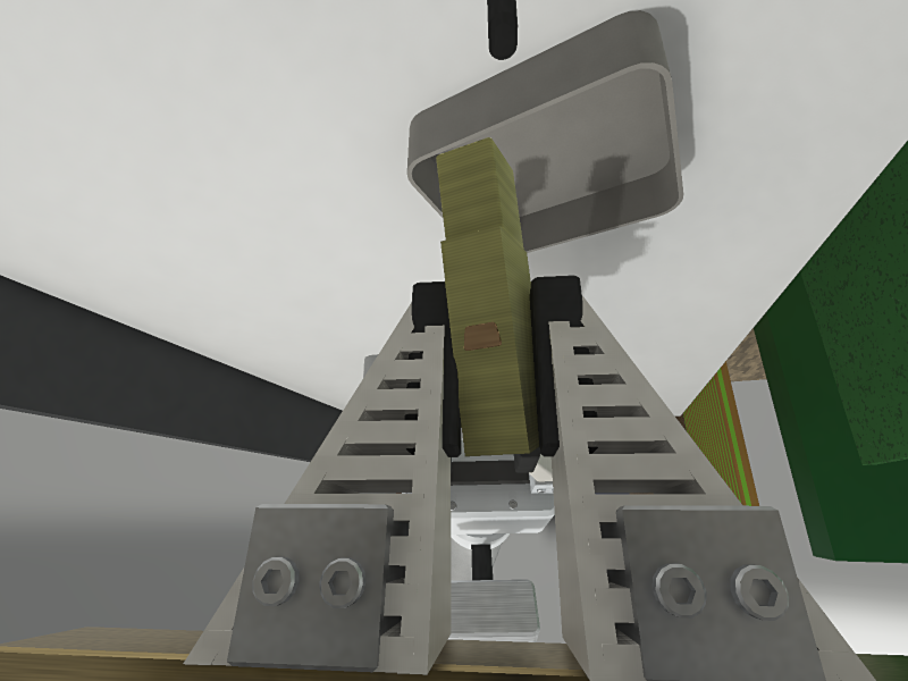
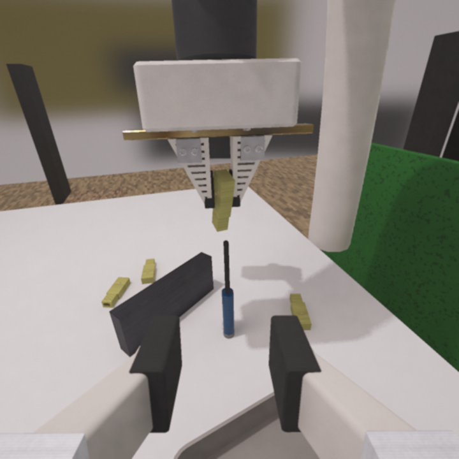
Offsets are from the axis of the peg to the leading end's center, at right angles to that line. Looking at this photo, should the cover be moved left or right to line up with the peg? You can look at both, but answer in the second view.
It should be moved right.
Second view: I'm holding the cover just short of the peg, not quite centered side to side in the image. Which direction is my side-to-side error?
Leftward.
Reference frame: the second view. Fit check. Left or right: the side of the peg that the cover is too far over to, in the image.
Left
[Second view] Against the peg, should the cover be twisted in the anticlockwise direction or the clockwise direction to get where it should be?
clockwise
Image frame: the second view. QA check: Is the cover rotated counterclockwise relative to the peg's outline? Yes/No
Yes
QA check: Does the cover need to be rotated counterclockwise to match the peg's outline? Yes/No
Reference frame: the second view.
No
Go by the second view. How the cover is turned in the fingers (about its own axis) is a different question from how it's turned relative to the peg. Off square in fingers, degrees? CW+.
-18°
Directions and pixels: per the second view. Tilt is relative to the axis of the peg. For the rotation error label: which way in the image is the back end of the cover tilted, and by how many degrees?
Right, 6°
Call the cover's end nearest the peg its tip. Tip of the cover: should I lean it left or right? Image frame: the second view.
Right.
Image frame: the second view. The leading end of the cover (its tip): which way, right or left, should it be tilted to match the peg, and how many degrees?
Right, 6°
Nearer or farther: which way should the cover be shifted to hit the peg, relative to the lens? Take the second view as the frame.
Farther
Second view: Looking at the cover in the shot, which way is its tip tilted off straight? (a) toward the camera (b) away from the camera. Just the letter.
b
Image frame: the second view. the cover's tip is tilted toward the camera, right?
no
